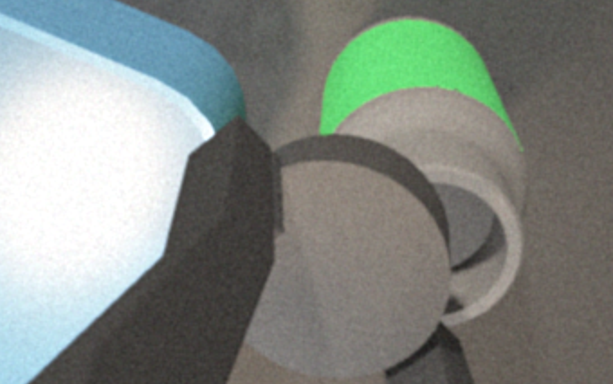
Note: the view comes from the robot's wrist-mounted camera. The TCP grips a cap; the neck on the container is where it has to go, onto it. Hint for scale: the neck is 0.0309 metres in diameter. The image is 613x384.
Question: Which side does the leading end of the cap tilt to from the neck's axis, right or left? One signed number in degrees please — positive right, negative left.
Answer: 5

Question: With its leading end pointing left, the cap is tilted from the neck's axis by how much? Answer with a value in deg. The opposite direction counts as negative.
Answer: -5

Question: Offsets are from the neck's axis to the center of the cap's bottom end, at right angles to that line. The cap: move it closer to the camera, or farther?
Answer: Farther

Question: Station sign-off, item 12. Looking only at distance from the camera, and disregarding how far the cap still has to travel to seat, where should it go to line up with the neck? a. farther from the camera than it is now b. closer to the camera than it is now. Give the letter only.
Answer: a

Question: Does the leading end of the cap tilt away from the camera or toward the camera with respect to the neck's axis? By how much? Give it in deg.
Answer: 4° away

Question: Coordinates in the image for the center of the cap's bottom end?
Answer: (337, 238)

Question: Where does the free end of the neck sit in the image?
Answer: (429, 252)

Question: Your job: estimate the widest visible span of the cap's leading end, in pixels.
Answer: 221

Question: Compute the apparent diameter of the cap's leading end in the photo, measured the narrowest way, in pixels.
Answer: 199

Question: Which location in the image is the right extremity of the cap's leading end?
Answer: (449, 236)

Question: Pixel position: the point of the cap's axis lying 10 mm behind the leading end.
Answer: (330, 265)

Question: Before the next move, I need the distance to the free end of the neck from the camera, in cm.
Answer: 15.4 cm

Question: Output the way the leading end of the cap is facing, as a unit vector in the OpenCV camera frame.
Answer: [0.19, -0.37, 0.91]

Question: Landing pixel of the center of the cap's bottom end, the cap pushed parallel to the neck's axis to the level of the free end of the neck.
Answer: (338, 215)

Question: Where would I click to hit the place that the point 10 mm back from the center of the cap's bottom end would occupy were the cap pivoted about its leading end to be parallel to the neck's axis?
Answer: (335, 269)
